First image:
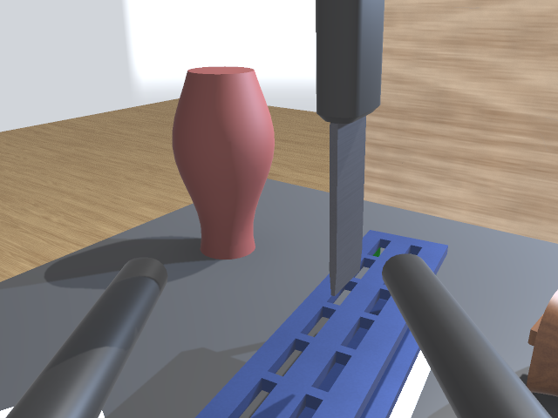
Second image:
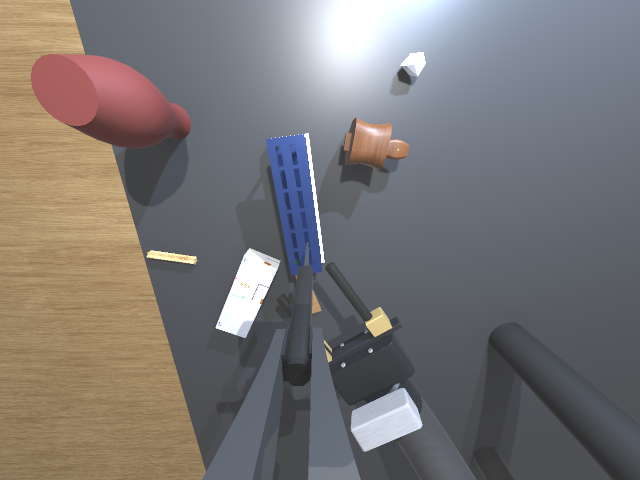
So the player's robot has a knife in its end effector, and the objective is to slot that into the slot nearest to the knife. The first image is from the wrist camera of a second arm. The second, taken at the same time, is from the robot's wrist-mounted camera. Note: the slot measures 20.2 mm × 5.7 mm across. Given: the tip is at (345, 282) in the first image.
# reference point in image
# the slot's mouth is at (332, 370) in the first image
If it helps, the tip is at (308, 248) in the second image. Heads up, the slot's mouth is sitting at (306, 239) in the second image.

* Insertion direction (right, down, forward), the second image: [-0.02, -0.34, 0.94]
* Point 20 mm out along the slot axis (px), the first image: (334, 317)
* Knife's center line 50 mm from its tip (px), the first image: (348, 118)
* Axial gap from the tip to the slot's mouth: 32.6 mm
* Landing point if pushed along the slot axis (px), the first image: (341, 371)
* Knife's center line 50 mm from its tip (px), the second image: (305, 273)
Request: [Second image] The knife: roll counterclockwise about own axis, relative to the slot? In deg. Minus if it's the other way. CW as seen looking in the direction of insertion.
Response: -5
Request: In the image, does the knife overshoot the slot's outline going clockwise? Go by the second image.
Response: Yes.
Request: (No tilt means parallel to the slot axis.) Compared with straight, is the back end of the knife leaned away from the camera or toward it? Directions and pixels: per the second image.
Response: Away from the camera
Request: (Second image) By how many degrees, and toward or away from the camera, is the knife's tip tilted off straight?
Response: 3 degrees, toward the camera.
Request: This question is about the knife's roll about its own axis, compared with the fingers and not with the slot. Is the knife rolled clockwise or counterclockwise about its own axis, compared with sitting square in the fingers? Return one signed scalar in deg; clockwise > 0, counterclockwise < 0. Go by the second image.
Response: 0
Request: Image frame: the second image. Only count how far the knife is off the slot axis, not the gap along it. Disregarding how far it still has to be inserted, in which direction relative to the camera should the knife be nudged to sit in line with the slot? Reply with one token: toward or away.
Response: away
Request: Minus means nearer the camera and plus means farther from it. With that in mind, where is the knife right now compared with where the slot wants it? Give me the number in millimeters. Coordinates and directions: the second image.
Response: -1.3 mm
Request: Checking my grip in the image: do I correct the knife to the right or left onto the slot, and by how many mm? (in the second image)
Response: Left, 2.5 mm
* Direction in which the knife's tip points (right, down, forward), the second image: [-0.01, -0.39, 0.92]
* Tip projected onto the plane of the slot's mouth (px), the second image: (308, 238)
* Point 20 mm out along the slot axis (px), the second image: (306, 245)
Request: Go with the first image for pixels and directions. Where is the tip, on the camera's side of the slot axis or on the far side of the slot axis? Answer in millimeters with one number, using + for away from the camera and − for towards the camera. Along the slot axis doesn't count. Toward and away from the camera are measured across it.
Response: -0.3
